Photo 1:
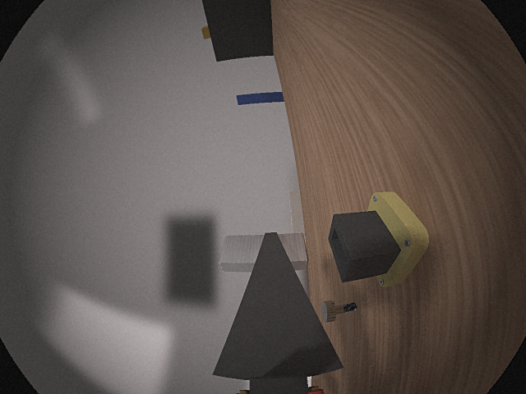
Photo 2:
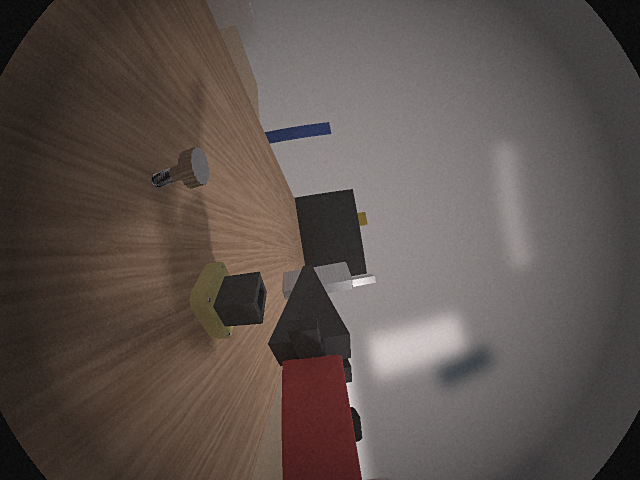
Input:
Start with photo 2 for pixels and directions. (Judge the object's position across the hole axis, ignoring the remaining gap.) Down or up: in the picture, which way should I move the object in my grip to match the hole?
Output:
down
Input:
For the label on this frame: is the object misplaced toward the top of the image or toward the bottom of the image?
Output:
Top
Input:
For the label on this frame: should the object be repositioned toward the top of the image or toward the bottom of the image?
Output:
Bottom
